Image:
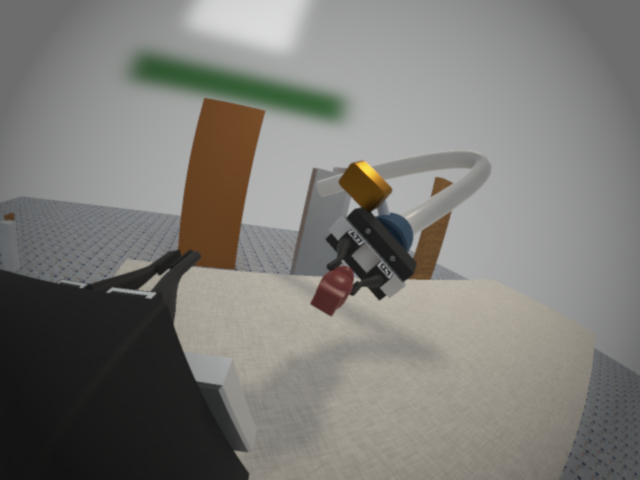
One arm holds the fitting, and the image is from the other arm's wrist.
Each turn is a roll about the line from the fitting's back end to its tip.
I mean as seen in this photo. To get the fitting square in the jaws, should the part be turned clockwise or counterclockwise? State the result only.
Clockwise
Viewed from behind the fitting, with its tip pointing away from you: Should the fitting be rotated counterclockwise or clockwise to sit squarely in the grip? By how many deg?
18.5° counterclockwise
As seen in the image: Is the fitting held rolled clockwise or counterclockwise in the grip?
Counterclockwise
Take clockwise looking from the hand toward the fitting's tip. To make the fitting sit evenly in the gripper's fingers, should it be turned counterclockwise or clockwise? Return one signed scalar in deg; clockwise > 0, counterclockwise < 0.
-18.5
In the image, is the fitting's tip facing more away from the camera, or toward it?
Toward
